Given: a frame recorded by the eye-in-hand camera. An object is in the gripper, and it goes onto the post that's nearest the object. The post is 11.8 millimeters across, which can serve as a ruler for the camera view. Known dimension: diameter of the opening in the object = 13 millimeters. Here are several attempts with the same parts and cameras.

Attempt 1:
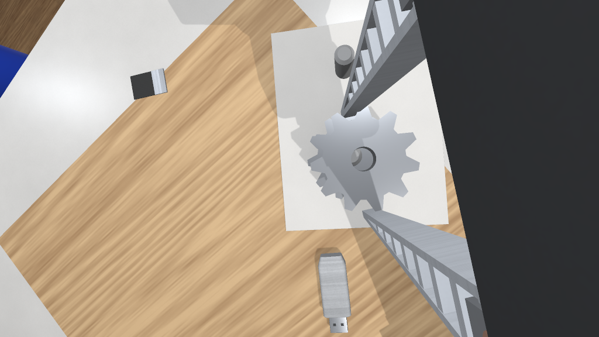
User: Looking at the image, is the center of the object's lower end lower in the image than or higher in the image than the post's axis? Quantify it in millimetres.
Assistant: lower, 2.1 mm
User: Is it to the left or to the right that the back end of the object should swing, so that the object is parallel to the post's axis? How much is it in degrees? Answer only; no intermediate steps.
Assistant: right, 0.2°
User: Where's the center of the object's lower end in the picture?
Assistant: x=361, y=159
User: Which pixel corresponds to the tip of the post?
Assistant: x=352, y=155
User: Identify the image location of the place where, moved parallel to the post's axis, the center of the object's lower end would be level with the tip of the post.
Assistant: x=361, y=159
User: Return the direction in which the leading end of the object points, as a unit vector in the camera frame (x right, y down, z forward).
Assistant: [0.15, -0.02, 0.99]

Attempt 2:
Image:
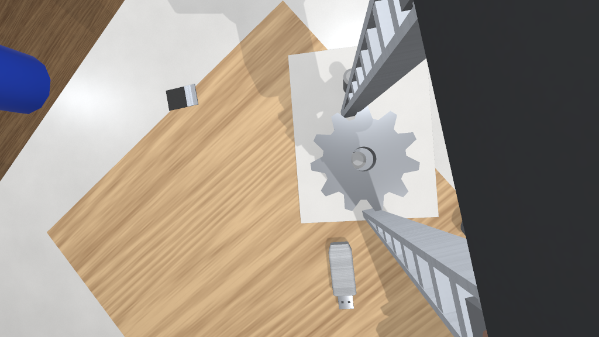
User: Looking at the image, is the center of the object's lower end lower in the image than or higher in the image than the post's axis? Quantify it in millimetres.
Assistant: 0.0 mm
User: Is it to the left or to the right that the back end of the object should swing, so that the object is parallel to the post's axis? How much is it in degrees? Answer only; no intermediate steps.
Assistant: 0.0°
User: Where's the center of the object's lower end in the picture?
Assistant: x=361, y=159
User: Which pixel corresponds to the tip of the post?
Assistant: x=358, y=159
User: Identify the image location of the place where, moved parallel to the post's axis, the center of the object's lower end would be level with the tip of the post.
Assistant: x=358, y=159
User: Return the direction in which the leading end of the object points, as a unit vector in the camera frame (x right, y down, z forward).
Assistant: [0.15, -0.02, 0.99]

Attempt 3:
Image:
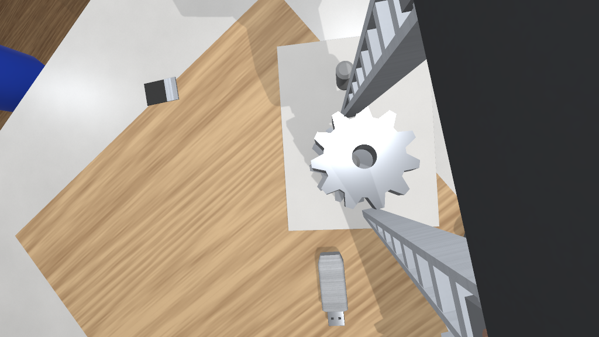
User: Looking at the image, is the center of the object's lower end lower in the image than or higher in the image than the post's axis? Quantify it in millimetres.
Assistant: higher, 1.4 mm
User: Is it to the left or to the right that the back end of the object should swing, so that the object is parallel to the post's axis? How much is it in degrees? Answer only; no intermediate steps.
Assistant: left, 1.8°
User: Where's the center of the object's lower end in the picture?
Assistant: x=361, y=160
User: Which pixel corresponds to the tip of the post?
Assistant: x=350, y=162
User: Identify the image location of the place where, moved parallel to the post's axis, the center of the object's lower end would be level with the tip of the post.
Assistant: x=359, y=160
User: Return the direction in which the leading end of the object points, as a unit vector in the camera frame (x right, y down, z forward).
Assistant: [0.11, 0.11, 0.99]

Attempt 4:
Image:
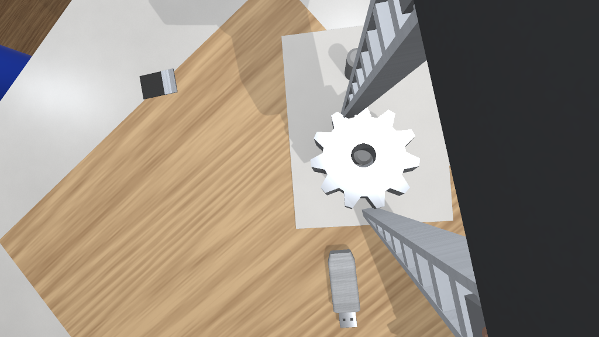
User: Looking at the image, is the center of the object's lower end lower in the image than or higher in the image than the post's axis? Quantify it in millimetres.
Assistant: lower, 3.9 mm
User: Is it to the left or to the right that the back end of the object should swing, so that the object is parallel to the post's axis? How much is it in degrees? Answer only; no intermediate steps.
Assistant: right, 2.3°
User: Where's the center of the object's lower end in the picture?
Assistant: x=361, y=161
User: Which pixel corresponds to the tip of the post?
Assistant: x=364, y=154
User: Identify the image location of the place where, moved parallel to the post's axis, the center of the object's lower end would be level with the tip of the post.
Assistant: x=360, y=161
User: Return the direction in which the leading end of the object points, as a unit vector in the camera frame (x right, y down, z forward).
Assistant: [0.15, 0.18, 0.97]
